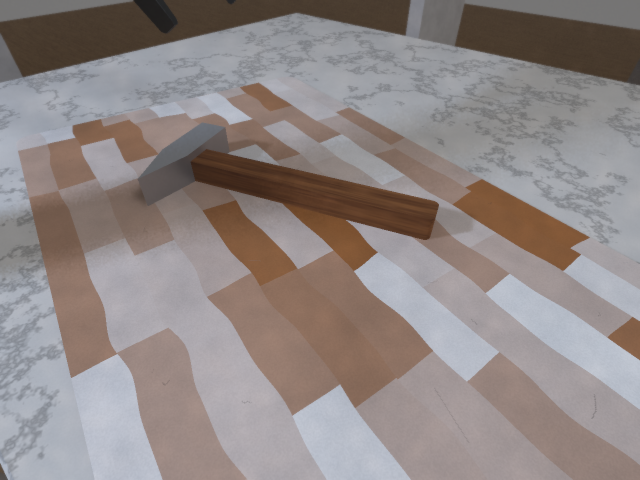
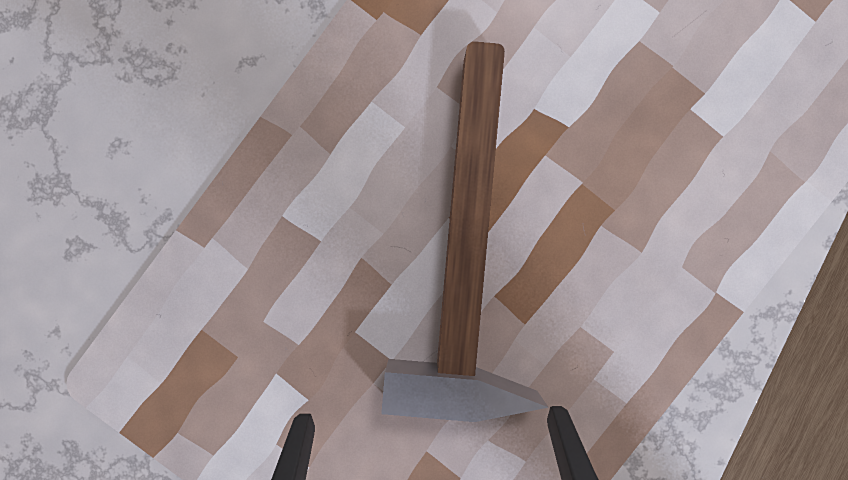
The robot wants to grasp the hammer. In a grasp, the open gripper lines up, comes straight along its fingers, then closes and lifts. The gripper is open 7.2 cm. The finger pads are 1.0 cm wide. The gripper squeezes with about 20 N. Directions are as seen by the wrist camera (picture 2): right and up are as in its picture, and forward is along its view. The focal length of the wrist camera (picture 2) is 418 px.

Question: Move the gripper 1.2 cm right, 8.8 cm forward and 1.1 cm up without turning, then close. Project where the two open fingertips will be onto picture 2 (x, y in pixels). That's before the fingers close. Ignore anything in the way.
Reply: [381, 324] and [520, 320]

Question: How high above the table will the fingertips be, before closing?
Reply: 1.5 cm

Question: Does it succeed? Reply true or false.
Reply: true
